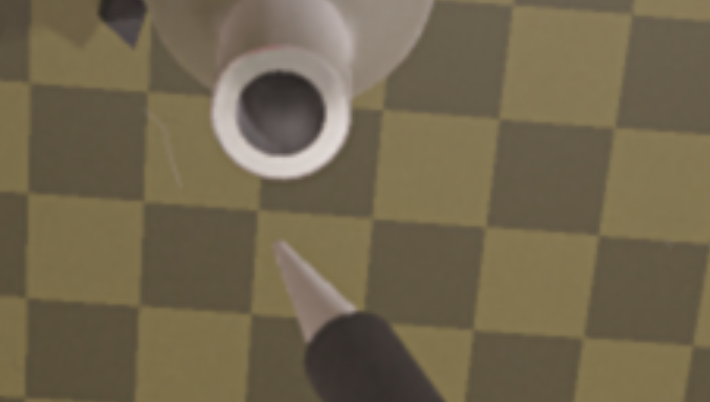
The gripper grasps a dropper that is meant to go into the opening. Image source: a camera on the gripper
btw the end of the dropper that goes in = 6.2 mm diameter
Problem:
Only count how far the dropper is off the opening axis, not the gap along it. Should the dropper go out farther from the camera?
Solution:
No
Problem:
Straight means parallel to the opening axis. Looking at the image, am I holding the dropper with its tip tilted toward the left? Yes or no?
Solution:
Yes
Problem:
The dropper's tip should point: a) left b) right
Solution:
b
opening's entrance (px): (280, 114)
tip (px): (278, 246)
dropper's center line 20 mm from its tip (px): (339, 337)
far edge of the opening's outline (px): (278, 157)
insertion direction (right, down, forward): [-0.01, -0.45, 0.89]
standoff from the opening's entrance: 26.2 mm
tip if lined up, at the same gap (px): (275, 206)
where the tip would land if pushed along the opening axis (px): (283, 151)
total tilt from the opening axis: 16 degrees
